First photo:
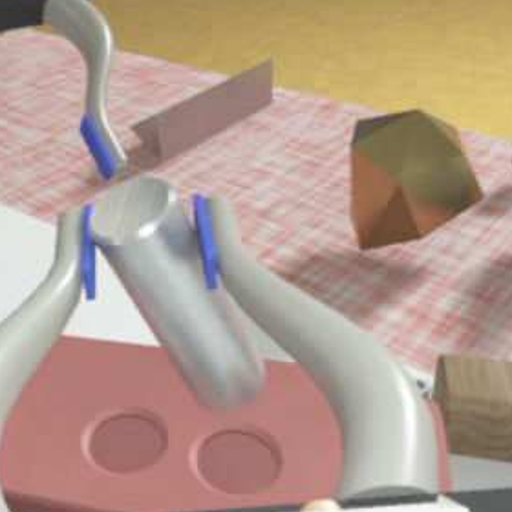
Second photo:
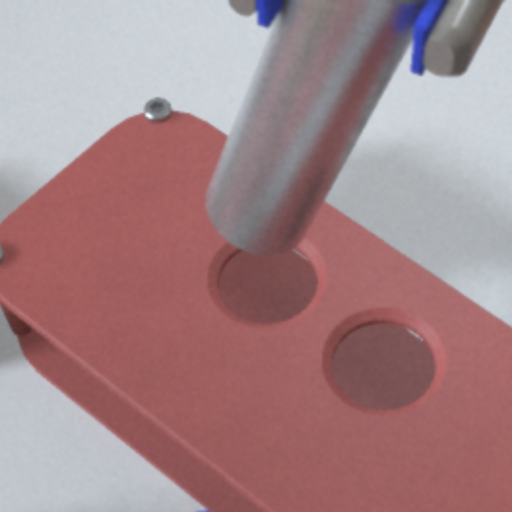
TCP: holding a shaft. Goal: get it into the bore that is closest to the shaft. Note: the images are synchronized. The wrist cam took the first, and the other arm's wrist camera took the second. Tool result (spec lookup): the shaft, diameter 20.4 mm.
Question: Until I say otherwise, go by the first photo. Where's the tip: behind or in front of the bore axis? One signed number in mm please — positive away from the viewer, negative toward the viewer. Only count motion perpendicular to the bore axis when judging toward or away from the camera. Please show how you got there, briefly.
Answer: The first photo: tip at (228, 381), bore at (235, 456)
The second photo: tip at (256, 213), bore at (267, 277)
Let g be the gap along the axis, d the offset away from the first photo's camera, and s the offset to the right in the first photo
s ≈ -1.2 mm
In the first photo it looks 18.4 mm out along the axis: 0.63 g + 0.77 d = 18.4
In the second photo it looks 12.1 mm out along the axis: 0.58 g - 0.65 d + 0.49 s = 12.1
Solving: g = 25.4 mm, d = 3.1 mm
Answer: 3.1
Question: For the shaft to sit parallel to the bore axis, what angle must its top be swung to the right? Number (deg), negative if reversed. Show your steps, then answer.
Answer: Tip at (228, 381)
50 mm back along its center line: (155, 253)
If it were straight, that would be at (222, 220)
The difference has a component of 66.9 px to the left
At about 4.46 px/mm, that's 66.9 / 4.46 = 15.0 mm
Its top leans asin(15.0 / 50) = 17° that way, so its tip points to the right
Answer: 17
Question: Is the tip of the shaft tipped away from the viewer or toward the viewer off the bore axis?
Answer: Away
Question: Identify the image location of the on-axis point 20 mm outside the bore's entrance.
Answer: (234, 404)
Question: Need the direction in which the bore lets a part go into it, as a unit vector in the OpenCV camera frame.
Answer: [0.11, 0.87, 0.48]
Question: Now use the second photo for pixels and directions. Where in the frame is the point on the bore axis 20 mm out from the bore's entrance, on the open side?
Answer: (261, 217)
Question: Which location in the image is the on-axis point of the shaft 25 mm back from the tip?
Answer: (296, 127)
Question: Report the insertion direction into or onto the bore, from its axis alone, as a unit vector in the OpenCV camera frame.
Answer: [0.01, 0.43, 0.90]
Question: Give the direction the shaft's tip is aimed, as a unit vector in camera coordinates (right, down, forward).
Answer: [-0.33, 0.40, 0.85]
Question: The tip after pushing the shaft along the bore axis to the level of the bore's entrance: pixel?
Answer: (264, 289)
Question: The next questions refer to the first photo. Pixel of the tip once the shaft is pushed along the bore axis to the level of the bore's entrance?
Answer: (230, 447)
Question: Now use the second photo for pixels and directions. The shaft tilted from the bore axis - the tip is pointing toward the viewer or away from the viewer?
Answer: Away
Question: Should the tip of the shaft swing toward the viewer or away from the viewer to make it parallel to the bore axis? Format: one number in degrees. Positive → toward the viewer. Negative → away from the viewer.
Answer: 3
